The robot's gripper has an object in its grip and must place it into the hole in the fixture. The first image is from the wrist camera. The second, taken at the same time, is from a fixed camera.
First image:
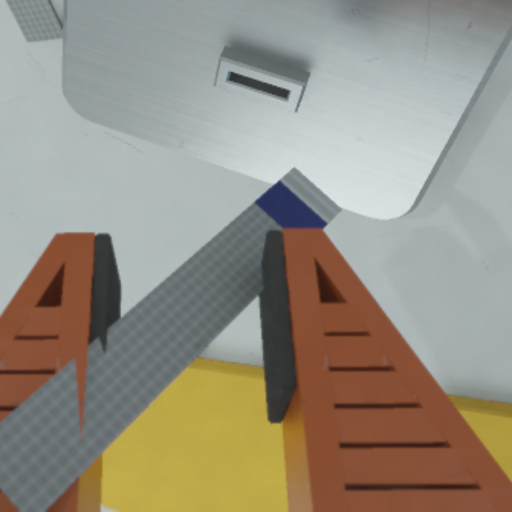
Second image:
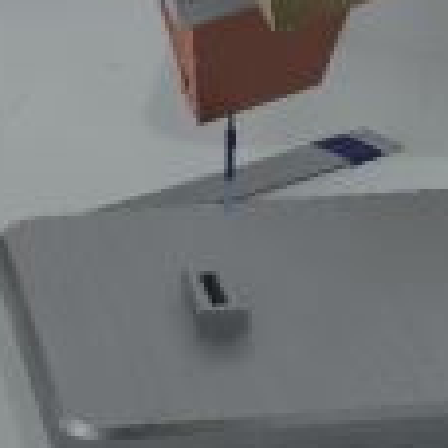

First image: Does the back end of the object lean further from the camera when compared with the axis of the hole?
No
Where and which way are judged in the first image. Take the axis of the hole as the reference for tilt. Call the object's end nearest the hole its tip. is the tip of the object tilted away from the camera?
yes
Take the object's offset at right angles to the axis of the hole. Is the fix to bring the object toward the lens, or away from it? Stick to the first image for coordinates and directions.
Toward the lens, 0.7 mm.
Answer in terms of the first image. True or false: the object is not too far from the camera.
False
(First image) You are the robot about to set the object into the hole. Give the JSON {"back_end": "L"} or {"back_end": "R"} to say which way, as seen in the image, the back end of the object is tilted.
{"back_end": "L"}
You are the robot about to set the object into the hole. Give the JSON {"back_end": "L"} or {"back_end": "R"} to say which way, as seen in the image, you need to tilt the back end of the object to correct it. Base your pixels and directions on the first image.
{"back_end": "R"}
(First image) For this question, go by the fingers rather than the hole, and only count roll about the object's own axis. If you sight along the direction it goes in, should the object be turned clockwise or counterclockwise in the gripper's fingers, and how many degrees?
Counterclockwise, 27 degrees
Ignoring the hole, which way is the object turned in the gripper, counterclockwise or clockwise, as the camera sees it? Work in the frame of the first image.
It's turned clockwise in the gripper.
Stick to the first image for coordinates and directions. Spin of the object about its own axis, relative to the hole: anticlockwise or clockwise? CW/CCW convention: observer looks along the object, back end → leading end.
Clockwise
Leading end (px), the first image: (316, 189)
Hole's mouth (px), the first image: (258, 86)
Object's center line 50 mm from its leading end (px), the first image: (57, 432)
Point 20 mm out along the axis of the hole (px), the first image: (221, 173)
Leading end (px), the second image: (228, 211)
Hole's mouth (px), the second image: (214, 288)
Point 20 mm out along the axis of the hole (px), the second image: (215, 142)
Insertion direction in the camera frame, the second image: [0.00, 0.89, 0.45]
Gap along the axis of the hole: 16.2 mm
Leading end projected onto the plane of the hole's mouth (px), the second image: (227, 332)
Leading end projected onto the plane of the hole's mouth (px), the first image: (337, 116)
